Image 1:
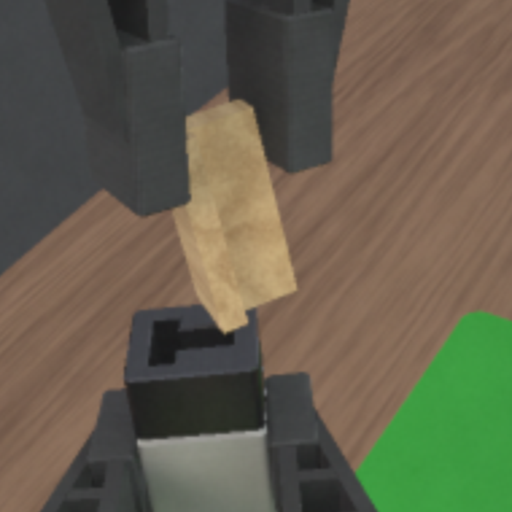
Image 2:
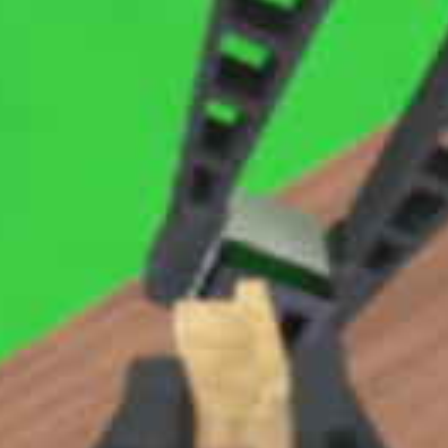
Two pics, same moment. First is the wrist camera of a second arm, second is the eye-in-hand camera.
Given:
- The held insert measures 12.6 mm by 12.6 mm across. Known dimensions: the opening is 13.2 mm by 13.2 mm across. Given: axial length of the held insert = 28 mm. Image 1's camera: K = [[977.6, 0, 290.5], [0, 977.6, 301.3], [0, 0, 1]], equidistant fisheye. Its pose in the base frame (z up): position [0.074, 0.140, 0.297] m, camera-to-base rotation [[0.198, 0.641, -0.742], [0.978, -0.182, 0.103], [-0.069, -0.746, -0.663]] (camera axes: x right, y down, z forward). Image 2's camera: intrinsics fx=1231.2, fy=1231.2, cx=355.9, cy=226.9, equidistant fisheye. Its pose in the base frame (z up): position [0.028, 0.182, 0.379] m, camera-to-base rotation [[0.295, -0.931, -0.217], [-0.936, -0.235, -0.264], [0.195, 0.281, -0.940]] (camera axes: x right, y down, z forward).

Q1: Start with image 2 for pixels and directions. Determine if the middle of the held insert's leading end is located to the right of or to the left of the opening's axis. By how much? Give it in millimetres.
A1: Left, 6.1 mm

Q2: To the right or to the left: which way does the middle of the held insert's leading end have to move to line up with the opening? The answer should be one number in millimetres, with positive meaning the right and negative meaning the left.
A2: 6.1

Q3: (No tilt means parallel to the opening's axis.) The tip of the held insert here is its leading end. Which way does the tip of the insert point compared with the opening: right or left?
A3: Left

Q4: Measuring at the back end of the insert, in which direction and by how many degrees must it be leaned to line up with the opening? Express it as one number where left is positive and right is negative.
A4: +6°

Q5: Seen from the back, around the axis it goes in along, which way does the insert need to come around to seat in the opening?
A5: Clockwise

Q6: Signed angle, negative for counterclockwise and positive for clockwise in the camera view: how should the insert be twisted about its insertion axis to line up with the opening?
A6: 19°

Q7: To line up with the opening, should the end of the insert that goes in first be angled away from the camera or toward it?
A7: away

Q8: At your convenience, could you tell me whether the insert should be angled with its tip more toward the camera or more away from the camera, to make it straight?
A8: Away

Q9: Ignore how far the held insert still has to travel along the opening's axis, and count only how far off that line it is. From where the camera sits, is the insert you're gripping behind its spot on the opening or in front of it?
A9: In front

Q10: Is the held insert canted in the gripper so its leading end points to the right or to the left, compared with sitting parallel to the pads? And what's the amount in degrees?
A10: Left, 9 deg

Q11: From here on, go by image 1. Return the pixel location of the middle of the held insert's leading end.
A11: x=250, y=298

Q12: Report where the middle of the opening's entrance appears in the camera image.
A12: x=192, y=337

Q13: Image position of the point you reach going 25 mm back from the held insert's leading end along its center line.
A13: x=207, y=138

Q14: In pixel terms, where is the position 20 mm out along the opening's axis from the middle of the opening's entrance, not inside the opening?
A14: x=174, y=220

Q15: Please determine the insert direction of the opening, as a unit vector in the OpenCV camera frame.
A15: [0.08, 0.86, 0.51]

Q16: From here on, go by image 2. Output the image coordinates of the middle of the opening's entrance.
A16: x=257, y=338

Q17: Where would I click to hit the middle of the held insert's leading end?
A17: x=217, y=316

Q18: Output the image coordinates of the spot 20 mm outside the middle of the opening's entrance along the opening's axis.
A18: x=262, y=408

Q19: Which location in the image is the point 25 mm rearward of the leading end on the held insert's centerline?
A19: x=241, y=419

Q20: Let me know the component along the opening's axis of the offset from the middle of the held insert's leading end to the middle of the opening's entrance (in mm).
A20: 9.6 mm

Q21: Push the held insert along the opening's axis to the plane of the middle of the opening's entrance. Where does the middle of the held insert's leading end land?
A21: x=216, y=285

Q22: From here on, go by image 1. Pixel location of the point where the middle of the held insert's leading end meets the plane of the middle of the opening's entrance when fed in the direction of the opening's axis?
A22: x=257, y=353
